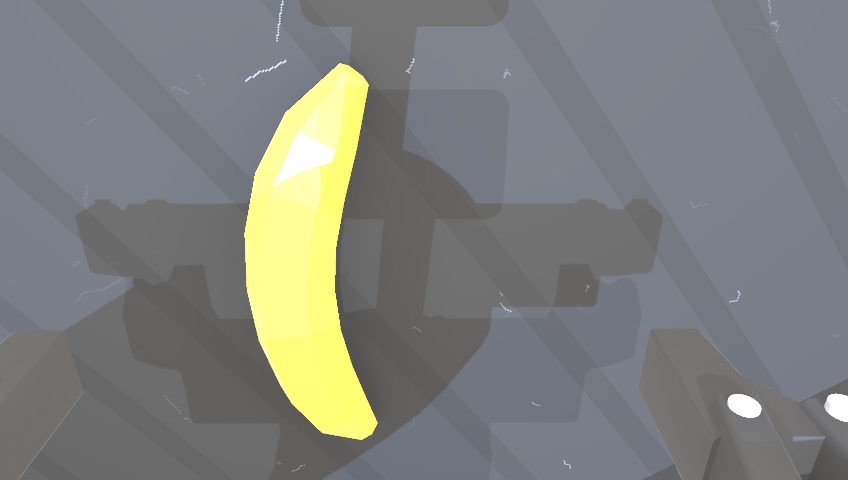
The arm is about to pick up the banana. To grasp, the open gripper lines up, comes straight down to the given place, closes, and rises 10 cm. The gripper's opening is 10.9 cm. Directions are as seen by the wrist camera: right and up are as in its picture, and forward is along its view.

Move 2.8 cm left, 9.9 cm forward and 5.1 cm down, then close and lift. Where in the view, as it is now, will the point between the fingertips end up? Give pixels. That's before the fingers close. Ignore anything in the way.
(309, 449)

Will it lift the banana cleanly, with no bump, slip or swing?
No.
